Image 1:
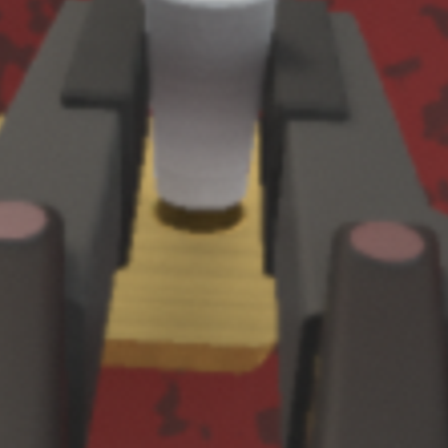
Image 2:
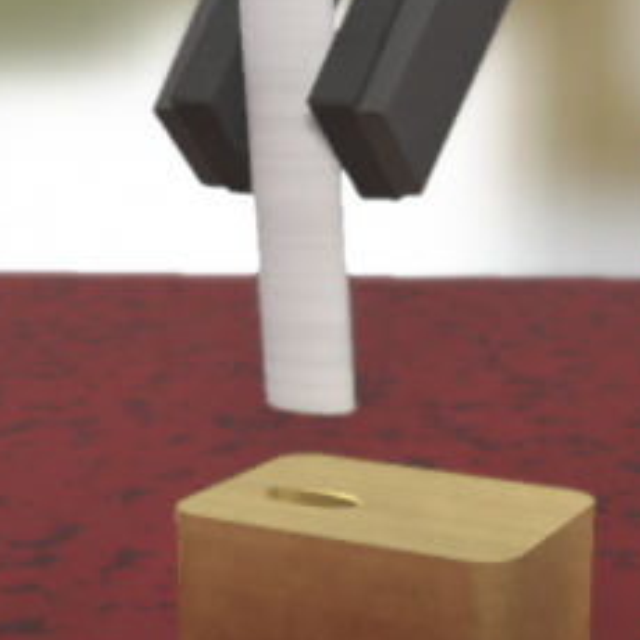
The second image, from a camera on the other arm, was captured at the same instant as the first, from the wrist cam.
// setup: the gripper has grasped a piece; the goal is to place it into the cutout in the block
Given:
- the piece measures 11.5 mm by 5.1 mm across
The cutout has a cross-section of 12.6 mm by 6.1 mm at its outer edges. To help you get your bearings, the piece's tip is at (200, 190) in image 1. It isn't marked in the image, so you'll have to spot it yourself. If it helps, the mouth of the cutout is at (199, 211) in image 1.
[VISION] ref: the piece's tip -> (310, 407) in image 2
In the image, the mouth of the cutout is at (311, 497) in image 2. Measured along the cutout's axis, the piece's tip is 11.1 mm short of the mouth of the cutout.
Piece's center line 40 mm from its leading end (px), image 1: (207, 44)
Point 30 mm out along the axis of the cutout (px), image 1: (202, 151)
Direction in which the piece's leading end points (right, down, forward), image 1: [0.04, 0.33, 0.94]
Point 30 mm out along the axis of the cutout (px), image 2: (310, 247)
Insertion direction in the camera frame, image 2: [0.01, 0.97, 0.23]
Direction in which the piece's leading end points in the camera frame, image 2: [0.06, 0.94, 0.32]
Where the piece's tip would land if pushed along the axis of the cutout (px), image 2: (310, 497)
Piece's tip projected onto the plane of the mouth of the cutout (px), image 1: (199, 210)
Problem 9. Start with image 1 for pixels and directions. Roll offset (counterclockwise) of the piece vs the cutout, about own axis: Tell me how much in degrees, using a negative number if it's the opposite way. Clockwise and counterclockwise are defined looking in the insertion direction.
0
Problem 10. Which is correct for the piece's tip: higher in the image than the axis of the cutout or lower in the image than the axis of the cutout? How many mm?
Higher, 0.2 mm
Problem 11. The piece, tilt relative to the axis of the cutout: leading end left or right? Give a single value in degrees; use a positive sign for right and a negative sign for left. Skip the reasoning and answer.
0
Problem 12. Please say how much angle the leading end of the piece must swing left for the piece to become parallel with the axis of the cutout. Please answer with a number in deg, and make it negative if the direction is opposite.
0
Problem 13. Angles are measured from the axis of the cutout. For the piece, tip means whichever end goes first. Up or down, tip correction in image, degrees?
Up 6°
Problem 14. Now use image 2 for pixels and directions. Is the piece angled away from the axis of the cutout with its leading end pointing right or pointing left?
Right
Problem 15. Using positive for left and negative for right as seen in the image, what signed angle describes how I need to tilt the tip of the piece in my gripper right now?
3°
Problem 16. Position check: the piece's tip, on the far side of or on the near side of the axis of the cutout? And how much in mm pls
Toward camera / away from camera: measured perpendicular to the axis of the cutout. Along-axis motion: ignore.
Near side, 0.1 mm
